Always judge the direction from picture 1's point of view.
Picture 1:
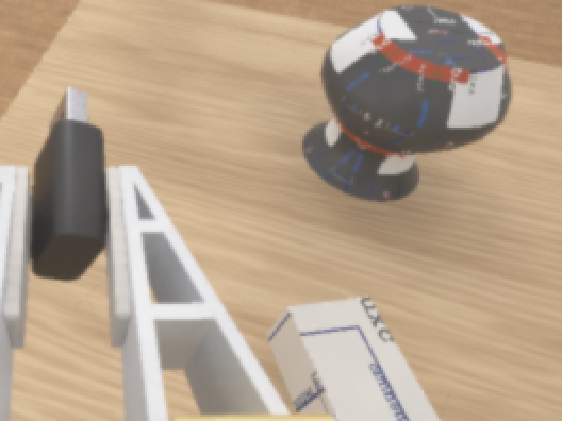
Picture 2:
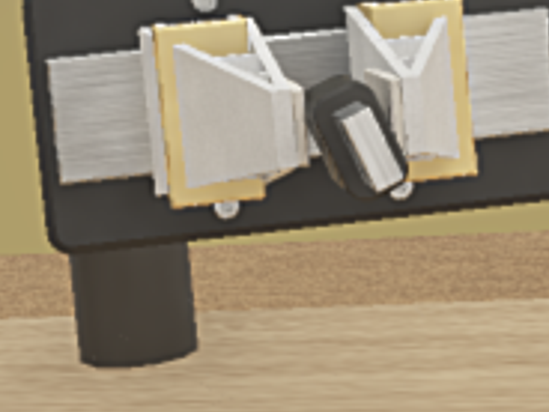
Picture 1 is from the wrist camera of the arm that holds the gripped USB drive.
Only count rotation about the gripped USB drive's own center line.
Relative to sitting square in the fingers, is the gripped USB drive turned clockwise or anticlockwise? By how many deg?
20 degrees clockwise
